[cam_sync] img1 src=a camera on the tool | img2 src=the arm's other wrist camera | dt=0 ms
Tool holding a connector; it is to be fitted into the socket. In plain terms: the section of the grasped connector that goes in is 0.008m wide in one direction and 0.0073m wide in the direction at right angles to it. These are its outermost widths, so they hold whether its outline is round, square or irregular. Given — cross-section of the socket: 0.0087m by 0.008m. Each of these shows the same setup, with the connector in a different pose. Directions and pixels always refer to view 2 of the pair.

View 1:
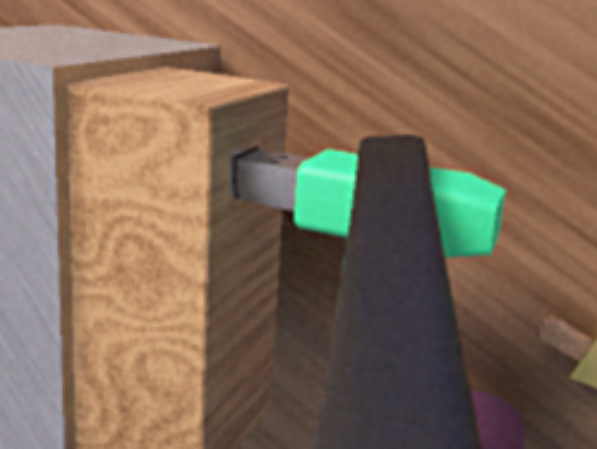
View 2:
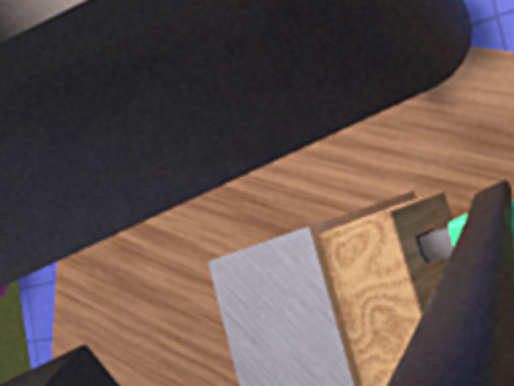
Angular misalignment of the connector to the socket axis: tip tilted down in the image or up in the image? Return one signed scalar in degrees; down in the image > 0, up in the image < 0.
0
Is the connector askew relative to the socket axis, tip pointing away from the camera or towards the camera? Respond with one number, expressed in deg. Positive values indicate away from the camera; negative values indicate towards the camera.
0
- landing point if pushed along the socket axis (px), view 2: (429, 247)

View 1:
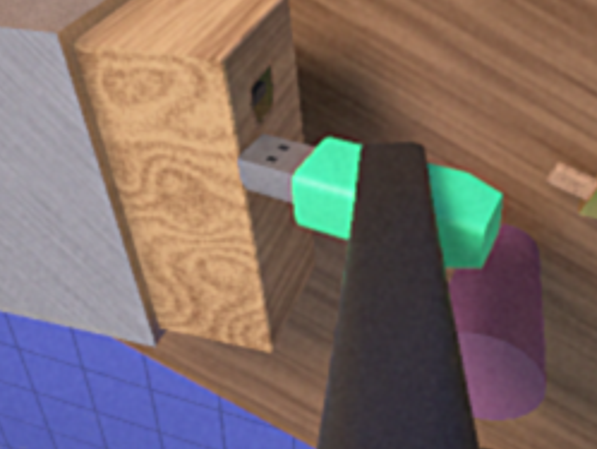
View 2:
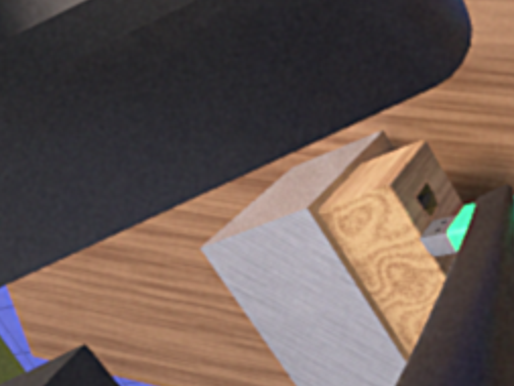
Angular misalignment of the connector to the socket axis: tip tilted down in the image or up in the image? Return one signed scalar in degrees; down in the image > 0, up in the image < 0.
-4
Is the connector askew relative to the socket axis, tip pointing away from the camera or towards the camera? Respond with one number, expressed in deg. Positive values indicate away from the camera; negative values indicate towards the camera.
8
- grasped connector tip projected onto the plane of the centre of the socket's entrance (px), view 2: (429, 240)
